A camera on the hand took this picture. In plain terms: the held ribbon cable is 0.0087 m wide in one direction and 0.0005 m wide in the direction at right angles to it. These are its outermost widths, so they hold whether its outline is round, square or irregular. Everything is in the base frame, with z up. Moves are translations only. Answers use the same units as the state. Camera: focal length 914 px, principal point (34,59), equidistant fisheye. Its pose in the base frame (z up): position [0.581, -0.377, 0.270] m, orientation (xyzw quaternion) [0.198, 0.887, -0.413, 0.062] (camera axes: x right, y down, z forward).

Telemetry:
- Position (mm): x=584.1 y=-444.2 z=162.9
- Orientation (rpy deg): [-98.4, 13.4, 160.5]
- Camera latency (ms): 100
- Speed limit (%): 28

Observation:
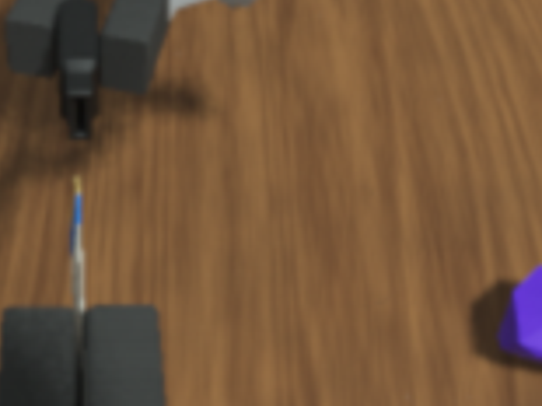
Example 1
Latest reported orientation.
[-98.4, 13.4, 160.5]

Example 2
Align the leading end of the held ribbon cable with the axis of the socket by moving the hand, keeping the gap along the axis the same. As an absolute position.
x=584.0 y=-444.3 z=158.1
